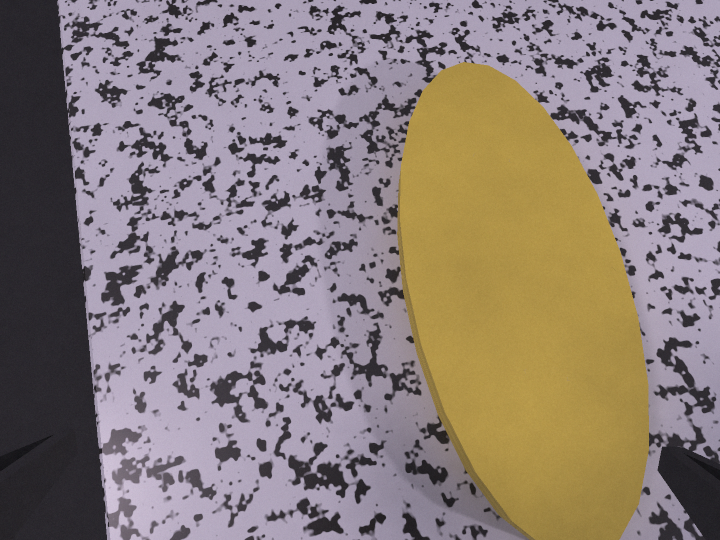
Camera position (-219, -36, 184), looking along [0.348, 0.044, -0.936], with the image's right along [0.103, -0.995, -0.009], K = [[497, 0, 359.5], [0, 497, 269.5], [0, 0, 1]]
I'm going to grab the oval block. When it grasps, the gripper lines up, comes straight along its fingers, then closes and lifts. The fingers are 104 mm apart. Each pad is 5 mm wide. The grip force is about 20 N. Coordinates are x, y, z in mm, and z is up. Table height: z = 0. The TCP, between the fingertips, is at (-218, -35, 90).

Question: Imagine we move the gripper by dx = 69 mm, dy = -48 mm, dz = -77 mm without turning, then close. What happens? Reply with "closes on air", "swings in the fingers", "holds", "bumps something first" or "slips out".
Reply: holds

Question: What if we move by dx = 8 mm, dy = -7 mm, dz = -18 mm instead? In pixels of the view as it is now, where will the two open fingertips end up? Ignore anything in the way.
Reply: (164, 406) and (641, 420)

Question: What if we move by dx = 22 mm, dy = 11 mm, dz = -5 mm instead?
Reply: (70, 323) and (577, 335)

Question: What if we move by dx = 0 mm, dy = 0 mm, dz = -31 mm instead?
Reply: (145, 444) and (587, 457)

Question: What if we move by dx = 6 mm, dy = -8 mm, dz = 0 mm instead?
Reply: (130, 413) and (704, 430)

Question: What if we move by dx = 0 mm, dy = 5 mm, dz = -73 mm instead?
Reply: (186, 446) and (514, 455)
